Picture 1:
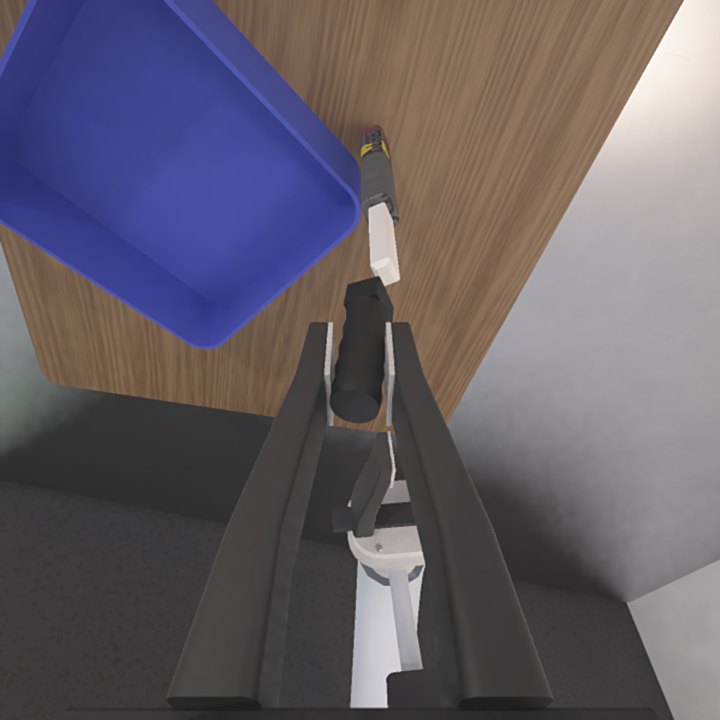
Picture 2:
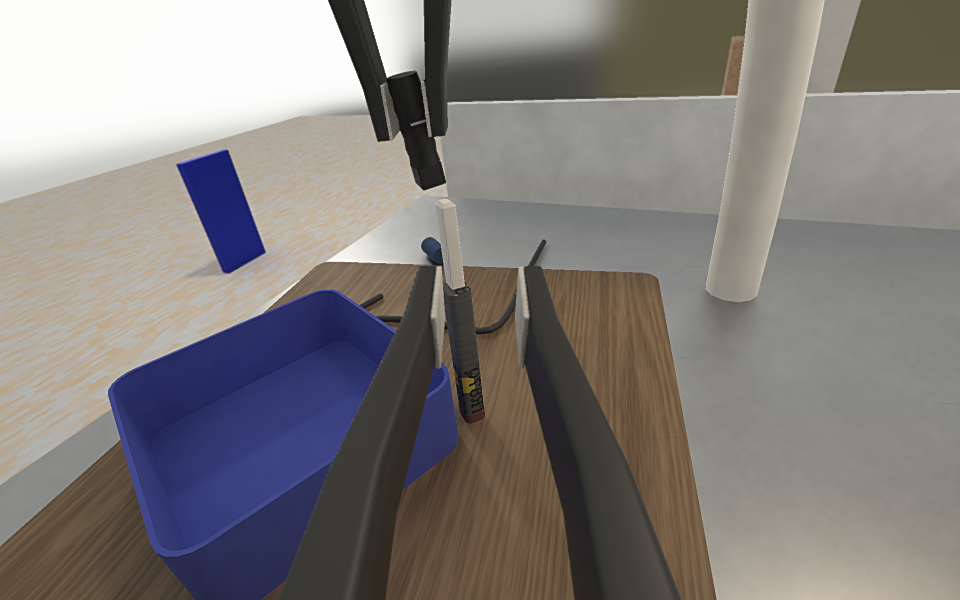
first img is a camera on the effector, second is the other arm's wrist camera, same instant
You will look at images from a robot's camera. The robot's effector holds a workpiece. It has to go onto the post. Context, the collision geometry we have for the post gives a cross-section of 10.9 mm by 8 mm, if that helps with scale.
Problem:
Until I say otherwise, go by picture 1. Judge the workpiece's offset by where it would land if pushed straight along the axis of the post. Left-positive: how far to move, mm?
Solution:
-5.7 mm
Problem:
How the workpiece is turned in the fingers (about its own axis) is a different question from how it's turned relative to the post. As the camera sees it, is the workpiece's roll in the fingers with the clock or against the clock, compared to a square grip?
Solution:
against the clock
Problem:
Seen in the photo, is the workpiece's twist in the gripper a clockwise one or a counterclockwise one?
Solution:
It's a counterclockwise twist.
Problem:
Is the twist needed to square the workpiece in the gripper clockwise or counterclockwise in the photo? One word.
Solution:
clockwise
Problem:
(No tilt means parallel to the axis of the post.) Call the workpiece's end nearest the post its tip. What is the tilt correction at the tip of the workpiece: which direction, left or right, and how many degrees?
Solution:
Left, 6.6°
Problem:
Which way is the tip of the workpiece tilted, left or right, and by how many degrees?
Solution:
Right, 6.6 degrees
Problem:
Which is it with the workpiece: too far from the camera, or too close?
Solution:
Too far from the camera, 1.7 mm.
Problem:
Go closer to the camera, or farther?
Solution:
Closer.
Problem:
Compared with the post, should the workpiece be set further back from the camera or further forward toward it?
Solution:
Further forward
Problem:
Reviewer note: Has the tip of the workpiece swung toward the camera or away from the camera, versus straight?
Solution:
The tip has swung 2.8° toward the camera.
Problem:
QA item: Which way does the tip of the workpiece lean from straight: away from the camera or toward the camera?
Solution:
The tip leans 2.8° toward the camera.
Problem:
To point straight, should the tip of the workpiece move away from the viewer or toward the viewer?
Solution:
away
